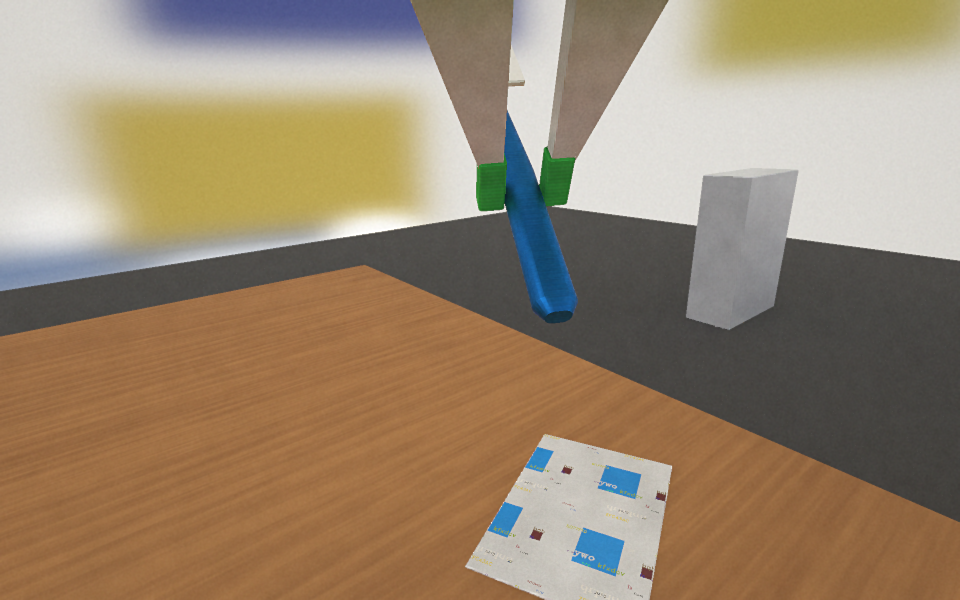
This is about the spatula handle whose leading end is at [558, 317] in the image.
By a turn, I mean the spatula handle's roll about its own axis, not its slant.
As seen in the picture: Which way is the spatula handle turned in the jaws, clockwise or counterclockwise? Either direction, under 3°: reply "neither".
neither
